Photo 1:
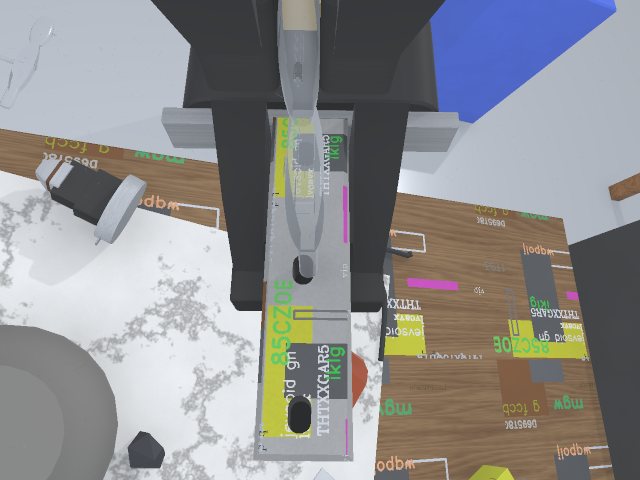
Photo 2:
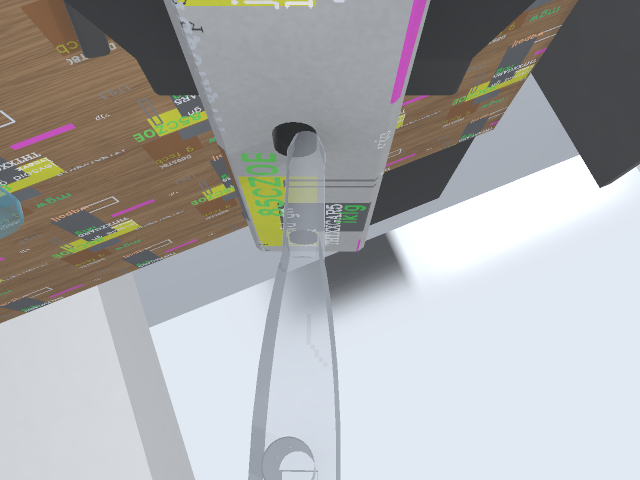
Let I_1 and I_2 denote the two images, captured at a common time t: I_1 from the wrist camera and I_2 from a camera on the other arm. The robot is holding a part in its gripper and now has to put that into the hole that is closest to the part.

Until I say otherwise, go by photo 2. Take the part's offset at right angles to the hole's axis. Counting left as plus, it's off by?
-1.5 mm

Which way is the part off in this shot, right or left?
It's off to the right.

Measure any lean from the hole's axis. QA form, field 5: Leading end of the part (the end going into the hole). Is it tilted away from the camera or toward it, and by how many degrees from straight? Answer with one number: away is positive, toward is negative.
7°

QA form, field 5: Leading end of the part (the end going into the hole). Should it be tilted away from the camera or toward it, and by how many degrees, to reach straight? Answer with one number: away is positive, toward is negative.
-7°
